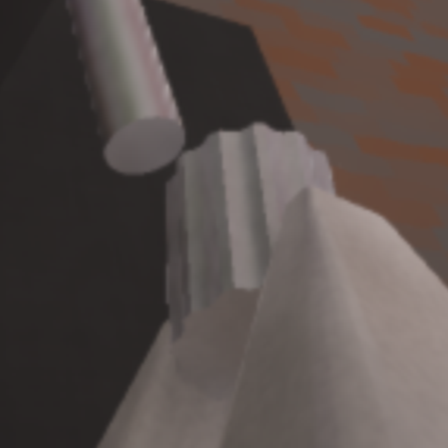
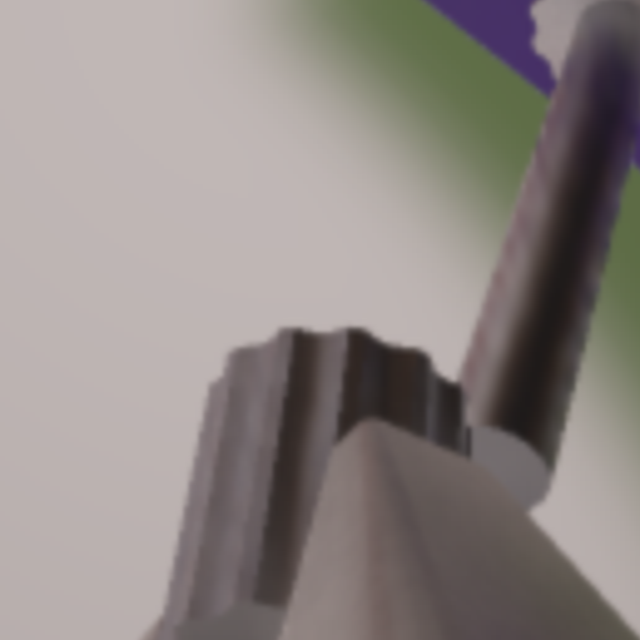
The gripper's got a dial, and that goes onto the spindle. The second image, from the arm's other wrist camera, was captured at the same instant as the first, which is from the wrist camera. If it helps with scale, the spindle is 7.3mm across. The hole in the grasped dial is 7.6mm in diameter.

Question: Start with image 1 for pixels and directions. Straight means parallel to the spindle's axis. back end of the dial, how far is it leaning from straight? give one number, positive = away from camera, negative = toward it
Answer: -8°
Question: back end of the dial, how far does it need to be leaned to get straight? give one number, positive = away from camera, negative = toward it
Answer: +8°
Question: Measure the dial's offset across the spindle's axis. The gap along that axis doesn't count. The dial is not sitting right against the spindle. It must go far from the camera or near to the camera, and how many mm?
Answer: Near to the camera, by 6.8 mm.
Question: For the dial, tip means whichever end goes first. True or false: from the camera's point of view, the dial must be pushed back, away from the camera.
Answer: False
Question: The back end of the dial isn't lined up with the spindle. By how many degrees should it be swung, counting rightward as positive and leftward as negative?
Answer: +11°
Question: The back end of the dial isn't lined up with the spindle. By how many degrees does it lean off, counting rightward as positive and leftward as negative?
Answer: -11°
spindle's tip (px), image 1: (145, 145)
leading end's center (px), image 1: (249, 186)
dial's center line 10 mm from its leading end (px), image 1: (260, 278)
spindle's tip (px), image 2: (490, 470)
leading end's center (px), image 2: (339, 410)
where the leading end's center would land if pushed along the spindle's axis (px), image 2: (355, 371)
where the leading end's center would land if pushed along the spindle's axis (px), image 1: (238, 159)
